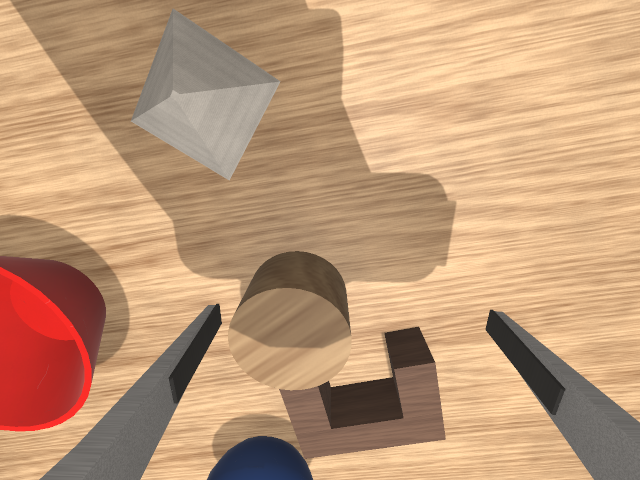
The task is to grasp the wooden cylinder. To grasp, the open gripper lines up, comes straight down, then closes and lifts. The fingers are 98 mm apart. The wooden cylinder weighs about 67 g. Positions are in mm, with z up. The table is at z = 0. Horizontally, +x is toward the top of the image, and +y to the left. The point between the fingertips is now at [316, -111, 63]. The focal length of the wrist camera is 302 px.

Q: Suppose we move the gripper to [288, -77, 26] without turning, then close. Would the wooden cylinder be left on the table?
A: No
